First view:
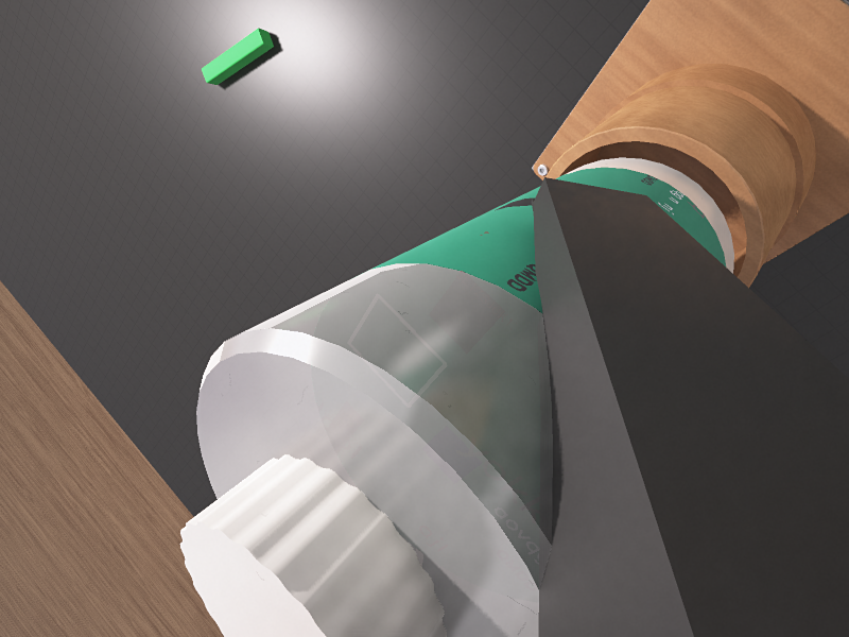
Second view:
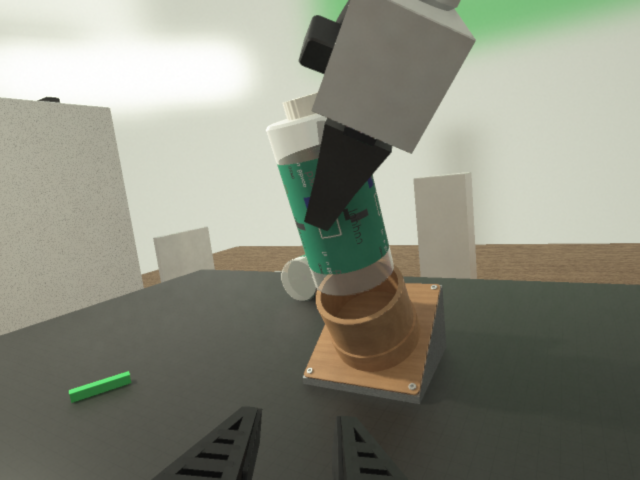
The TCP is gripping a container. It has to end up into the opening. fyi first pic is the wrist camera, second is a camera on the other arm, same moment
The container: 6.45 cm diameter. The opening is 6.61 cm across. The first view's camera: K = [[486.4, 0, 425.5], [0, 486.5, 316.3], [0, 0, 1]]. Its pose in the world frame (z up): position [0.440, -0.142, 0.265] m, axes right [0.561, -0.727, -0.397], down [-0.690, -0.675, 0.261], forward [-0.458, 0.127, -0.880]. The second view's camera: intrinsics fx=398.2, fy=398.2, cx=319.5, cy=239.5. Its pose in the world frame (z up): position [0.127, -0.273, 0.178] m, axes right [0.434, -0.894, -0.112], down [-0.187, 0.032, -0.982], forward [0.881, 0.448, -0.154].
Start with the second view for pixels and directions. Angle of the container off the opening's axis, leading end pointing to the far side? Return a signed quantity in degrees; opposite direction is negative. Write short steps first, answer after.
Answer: Leading end at (354, 275)
50 mm back along its center line: (338, 218)
If it were straight, that would be at (335, 226)
The difference has a component of 8.8 px to the far side
At about 0.72 px/mm, that's 8.8 / 0.72 = 12.2 mm
Its rear end leans asin(12.2 / 50) = 14° that way, so its leading end points to the near side
Answer: -14

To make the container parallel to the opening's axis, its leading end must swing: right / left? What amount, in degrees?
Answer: 6° right

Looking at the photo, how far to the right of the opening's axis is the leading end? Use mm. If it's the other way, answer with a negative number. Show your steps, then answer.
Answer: Leading end at (354, 275), opening at (358, 288)
Gap along the axis ≈ 14.4 mm
Pushed straight in, it lands at (359, 287)
Its miss has a component of 0.9 px right
Scale that way ≈ 1.22 px/mm
Offset = 0.9 / 1.22 = 0.7 mm
Answer: +0.7

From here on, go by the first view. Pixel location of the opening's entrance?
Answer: (633, 238)

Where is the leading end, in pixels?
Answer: (617, 260)

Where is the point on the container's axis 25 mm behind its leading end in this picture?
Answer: (592, 287)

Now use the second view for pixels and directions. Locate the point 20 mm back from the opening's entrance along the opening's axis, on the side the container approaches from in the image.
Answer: (351, 270)

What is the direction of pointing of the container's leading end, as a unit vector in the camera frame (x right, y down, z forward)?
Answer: [0.27, 0.90, 0.34]

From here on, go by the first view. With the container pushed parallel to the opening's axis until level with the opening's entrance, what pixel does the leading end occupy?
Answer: (635, 239)
